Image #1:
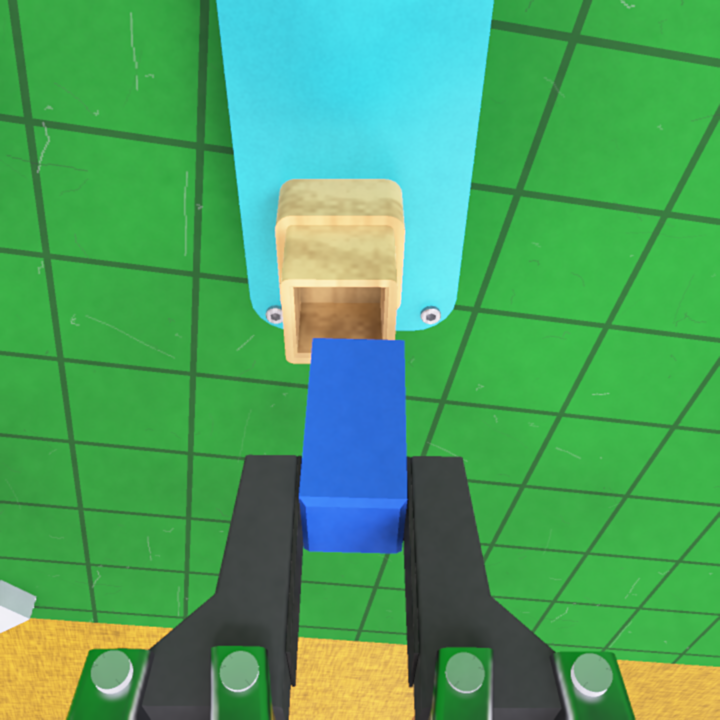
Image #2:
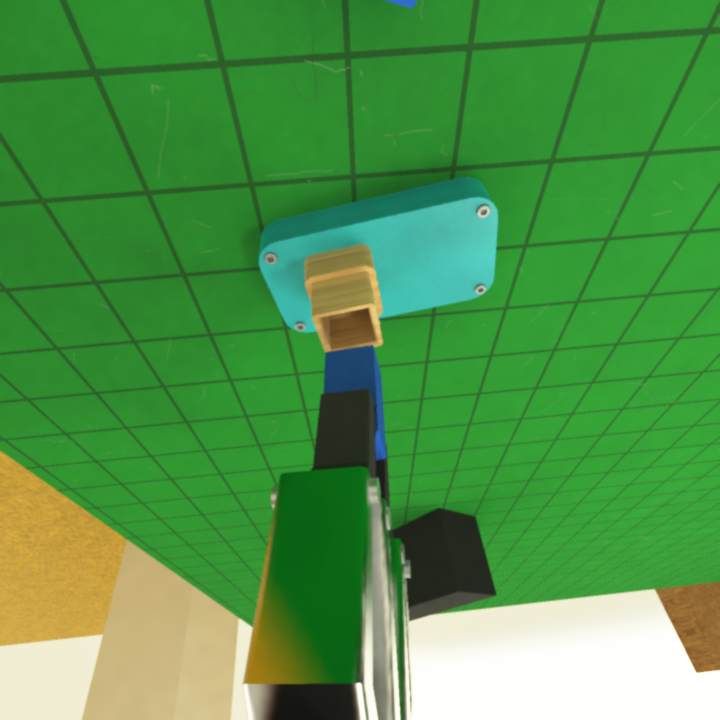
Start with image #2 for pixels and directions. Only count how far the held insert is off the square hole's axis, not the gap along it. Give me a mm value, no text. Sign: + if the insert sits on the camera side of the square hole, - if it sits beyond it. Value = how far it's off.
-3.3
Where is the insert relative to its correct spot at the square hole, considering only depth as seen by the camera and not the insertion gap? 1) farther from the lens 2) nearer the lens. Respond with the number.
1
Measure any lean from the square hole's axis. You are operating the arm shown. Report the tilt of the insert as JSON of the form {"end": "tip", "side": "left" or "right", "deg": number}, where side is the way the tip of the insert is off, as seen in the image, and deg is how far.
{"end": "tip", "side": "right", "deg": 4}
